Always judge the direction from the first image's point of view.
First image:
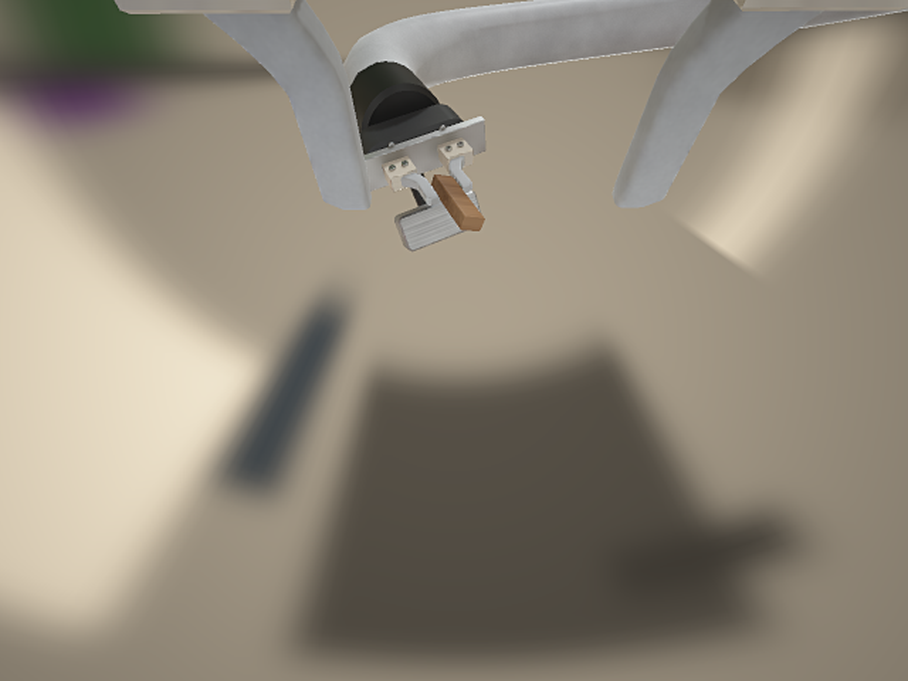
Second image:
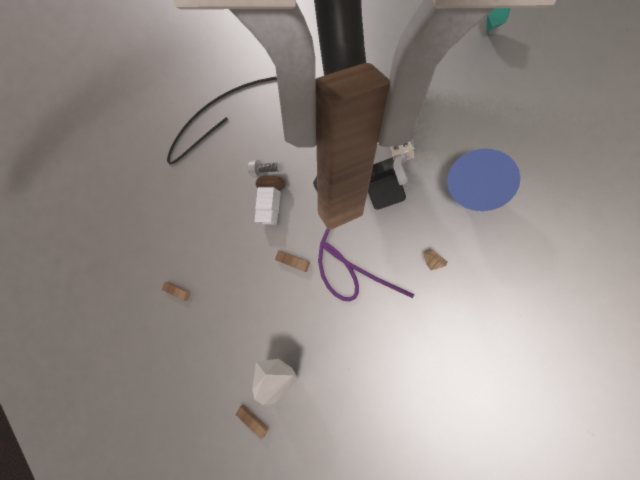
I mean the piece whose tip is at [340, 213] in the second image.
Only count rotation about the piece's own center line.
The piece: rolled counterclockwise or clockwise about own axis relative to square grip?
Clockwise
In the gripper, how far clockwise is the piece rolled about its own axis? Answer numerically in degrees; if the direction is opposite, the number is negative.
+27.1
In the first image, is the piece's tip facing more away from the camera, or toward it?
Toward
